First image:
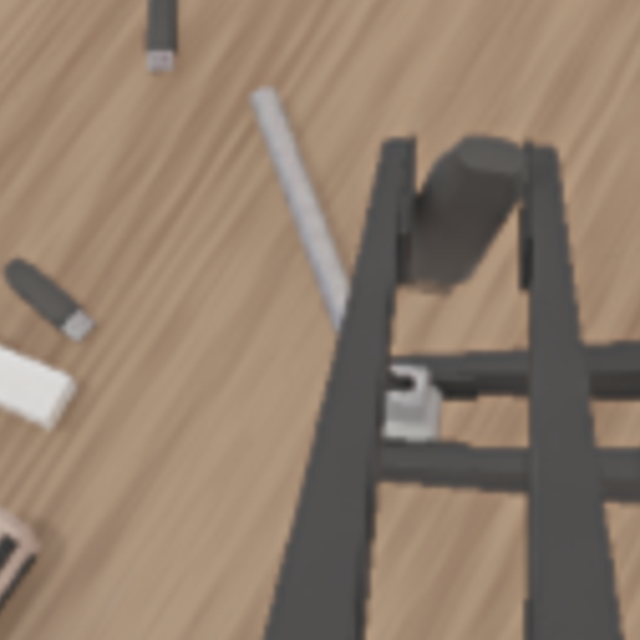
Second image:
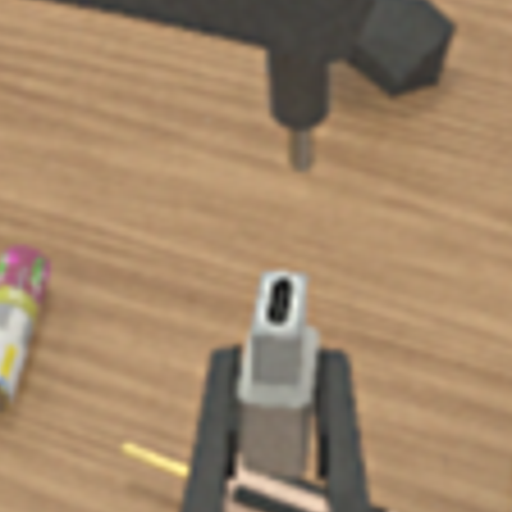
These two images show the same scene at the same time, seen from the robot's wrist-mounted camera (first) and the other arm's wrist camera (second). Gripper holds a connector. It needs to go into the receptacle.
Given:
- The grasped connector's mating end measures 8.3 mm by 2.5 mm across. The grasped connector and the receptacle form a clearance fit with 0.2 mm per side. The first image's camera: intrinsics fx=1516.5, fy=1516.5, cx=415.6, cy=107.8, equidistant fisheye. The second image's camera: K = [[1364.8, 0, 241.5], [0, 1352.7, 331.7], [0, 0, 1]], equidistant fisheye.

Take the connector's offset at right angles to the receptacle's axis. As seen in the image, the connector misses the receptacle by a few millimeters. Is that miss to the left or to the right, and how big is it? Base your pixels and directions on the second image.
To the right, 2 mm

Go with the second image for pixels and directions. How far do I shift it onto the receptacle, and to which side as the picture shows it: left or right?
2 mm to the left

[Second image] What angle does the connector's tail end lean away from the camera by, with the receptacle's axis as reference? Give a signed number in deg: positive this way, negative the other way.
-15

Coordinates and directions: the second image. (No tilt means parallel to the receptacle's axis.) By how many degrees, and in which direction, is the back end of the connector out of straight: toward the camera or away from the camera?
15°, toward the camera

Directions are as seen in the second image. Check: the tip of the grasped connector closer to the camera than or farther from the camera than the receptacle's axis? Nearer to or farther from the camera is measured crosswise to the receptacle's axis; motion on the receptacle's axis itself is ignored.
closer

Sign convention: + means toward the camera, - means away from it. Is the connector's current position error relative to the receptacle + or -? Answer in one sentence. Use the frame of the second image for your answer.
The error is +.

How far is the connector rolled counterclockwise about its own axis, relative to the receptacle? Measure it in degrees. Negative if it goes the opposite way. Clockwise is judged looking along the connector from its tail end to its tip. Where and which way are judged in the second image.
6
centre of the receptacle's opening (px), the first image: (385, 380)
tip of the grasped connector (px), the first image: (420, 284)
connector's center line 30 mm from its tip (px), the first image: (482, 171)
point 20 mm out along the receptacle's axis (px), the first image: (376, 317)
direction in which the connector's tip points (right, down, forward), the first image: [-0.21, 0.49, 0.84]
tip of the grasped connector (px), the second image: (301, 142)
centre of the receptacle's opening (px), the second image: (280, 301)
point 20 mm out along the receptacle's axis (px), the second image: (281, 158)
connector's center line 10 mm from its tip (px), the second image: (299, 72)
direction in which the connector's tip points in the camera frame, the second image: [0.05, 0.55, 0.83]
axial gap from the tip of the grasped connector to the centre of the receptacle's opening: 26 mm
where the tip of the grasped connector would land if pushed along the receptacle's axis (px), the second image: (297, 334)
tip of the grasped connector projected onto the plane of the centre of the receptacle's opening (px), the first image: (426, 369)

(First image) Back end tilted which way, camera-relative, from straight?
Toward the camera.

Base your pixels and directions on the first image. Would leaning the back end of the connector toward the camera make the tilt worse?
Yes

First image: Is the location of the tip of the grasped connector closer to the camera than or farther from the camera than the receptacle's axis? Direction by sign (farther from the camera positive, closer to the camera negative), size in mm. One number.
1

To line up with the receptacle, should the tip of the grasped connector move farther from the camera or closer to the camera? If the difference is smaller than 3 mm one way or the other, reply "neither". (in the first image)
neither

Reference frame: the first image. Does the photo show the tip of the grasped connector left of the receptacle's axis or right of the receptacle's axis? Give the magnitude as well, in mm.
right, 6 mm

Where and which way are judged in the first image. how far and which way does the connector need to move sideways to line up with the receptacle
6 mm left
